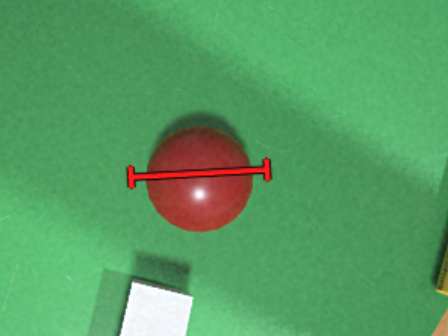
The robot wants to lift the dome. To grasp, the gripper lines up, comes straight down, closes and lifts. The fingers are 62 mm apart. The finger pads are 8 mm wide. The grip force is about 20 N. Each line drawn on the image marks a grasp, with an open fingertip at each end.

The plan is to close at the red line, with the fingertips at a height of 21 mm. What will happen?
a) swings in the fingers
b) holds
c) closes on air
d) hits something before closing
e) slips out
e
